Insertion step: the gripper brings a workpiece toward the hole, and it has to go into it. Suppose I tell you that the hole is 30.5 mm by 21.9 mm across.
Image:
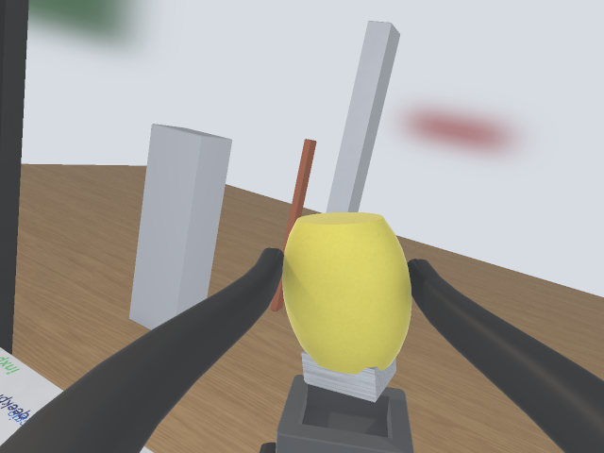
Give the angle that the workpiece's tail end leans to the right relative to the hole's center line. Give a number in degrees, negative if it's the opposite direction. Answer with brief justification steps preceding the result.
Tip at [350, 379]
50 mm back along its center line: [340, 239]
If it were straight, that would be at [363, 239]
The difference has a component of 23.7 px to the left
At about 3.1 px/mm, that's 23.7 / 3.1 = 7.6 mm
Its tail end leans asin(7.6 / 50) = 9° that way, so its tip points to the right
Final answer: -9
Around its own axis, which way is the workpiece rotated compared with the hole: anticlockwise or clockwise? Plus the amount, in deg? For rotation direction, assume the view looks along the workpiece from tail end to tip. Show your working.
Across its tip, its midline runs from [319, 371] to [385, 387]
Matched to the hole, that would run from [314, 378] to [387, 379]
So it's rolled about 23° clockwise
Final answer: 23° clockwise
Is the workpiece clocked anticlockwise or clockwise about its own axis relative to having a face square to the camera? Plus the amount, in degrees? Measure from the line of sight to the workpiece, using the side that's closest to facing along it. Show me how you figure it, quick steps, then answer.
Across its tip, its midline runs from [319, 371] to [385, 387]
Square to the camera, that would run from [314, 380] to [387, 377]
So it's rolled about 28° clockwise
Final answer: 28° clockwise
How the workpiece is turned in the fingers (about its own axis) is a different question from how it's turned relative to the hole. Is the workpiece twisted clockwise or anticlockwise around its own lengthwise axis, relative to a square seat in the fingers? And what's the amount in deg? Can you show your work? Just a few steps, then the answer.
Across its tip, its midline runs from [319, 371] to [385, 387]
Square in the fingers, that would run from [314, 381] to [387, 377]
So it's rolled about 29° clockwise
Final answer: 29° clockwise
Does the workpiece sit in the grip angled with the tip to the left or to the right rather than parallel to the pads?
right
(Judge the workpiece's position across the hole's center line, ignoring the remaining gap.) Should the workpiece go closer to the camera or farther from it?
Closer
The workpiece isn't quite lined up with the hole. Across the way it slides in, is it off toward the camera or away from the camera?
away
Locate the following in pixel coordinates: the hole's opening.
[346, 409]
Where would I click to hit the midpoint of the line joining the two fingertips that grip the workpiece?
[344, 266]
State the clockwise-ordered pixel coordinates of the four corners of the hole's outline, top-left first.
[307, 384], [389, 396], [392, 438], [298, 423]
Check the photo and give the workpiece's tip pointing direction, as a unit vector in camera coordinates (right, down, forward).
[0.09, 0.98, 0.18]
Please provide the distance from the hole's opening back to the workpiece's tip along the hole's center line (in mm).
10.4
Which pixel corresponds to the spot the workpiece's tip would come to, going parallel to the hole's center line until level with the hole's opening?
[348, 405]
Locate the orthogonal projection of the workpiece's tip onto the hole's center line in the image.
[349, 382]
